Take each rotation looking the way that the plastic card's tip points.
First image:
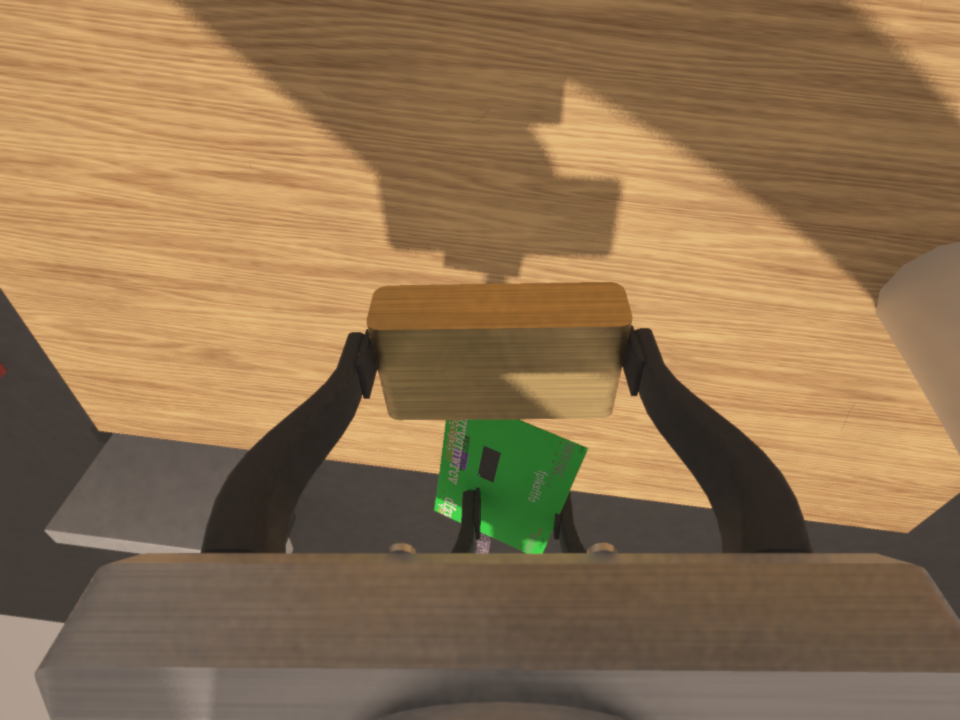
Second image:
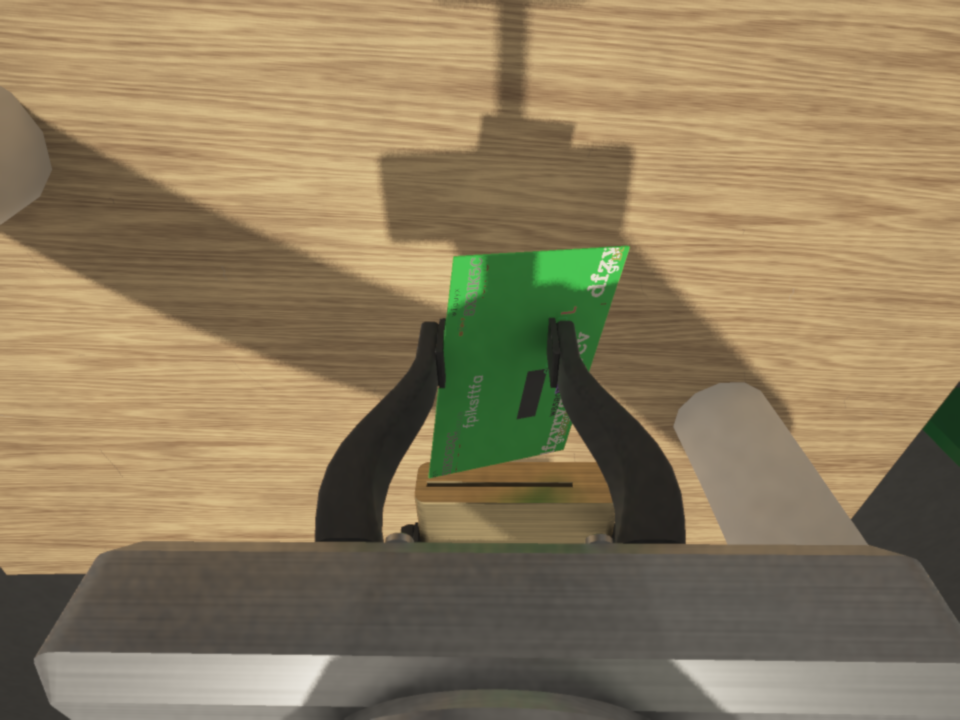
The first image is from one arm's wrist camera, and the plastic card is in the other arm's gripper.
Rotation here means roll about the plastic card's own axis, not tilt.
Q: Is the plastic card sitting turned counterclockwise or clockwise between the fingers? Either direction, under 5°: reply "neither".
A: Counterclockwise
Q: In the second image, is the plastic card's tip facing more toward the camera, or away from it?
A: Away
